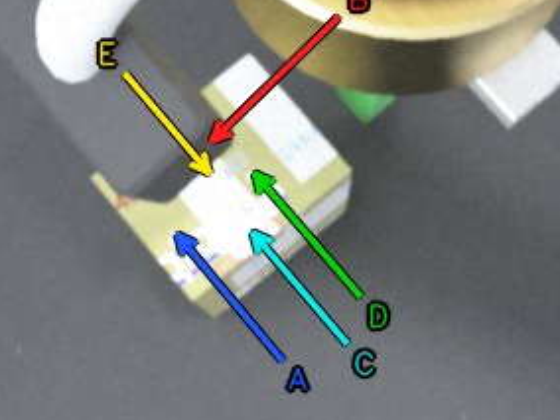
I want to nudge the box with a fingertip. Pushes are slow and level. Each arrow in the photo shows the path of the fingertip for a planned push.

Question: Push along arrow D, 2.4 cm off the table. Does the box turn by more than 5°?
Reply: Yes
